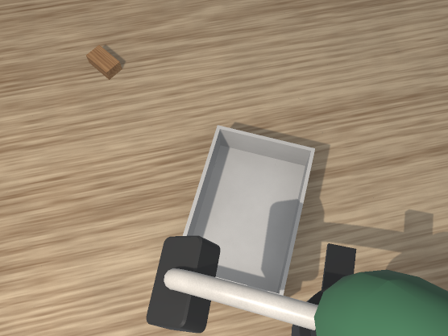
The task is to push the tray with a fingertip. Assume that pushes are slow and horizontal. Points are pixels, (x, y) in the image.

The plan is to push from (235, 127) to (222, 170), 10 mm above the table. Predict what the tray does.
It slides, and turns counterclockwise by about 15° (seen from above).
